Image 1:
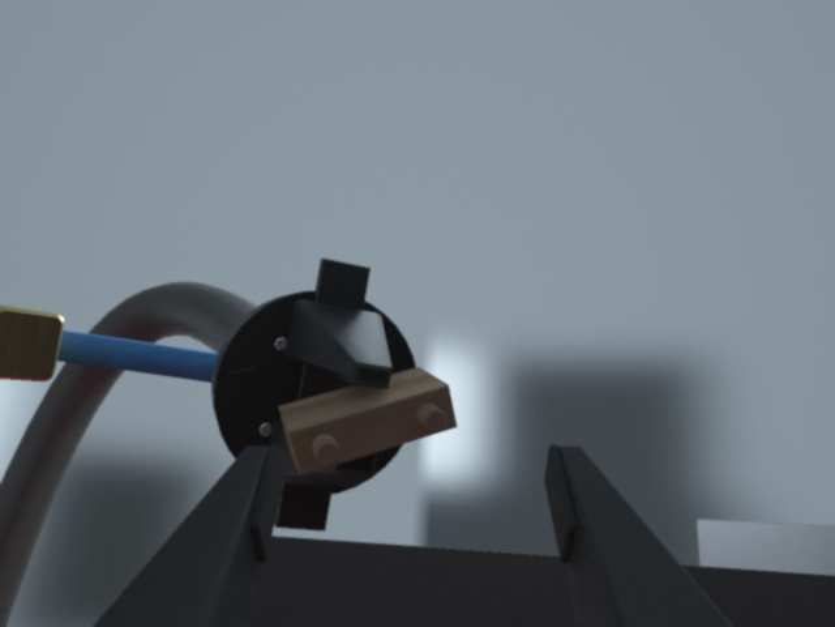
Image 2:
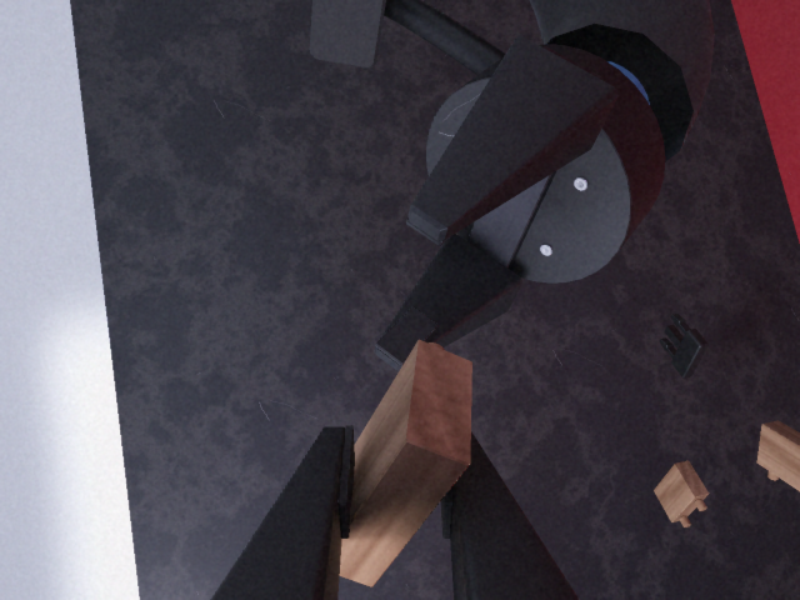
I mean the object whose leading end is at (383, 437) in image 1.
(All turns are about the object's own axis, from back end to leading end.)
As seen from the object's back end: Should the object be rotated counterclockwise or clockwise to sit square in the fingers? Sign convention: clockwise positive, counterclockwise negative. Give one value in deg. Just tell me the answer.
-24
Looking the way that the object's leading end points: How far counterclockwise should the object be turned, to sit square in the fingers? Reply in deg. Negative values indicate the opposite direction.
24
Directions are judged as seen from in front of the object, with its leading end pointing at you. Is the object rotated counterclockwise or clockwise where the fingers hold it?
counterclockwise
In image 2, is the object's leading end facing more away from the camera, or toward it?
away
